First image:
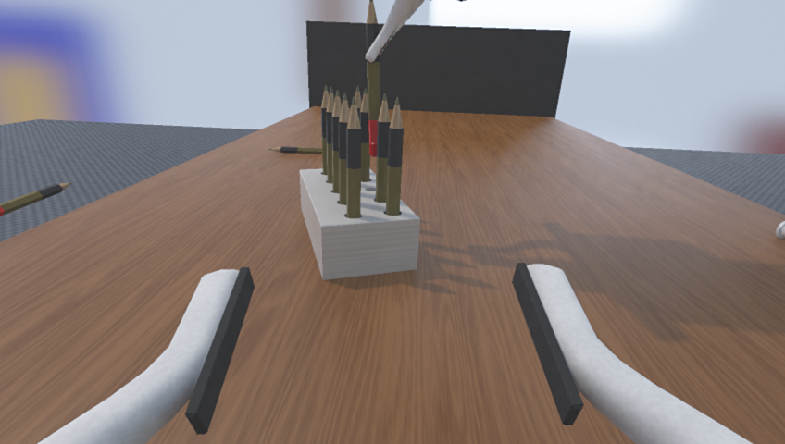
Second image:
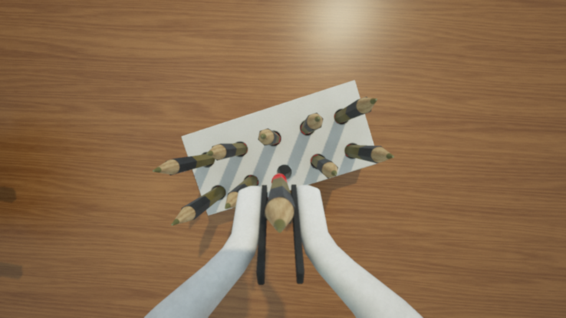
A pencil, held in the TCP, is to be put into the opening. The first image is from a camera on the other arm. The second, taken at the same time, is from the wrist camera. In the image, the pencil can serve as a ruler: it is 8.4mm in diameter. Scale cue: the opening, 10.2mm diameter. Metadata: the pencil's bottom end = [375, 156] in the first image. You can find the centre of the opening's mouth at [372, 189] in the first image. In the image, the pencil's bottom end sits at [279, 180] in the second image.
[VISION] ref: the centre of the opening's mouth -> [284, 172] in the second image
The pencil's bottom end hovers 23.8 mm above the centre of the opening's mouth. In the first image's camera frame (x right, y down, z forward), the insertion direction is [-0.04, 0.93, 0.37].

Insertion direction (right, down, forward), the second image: [0.03, -0.07, 1.00]
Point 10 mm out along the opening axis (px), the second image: [283, 174]
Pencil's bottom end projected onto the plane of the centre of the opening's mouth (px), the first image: [375, 190]
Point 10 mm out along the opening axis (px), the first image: [372, 175]

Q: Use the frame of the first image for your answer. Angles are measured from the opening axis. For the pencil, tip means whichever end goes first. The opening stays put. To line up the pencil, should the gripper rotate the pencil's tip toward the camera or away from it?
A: Rotate the tip 3° away from the camera.

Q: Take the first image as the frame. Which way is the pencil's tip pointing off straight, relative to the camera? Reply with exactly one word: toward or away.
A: toward
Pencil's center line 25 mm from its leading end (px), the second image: [279, 185]

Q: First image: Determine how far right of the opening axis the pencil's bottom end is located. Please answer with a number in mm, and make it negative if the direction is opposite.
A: 2
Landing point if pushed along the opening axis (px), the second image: [280, 175]

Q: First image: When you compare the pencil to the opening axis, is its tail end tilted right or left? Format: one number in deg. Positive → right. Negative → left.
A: -3

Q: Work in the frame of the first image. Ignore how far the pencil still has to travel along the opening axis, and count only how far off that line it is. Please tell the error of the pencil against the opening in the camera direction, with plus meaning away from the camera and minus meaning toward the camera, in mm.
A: -2 mm
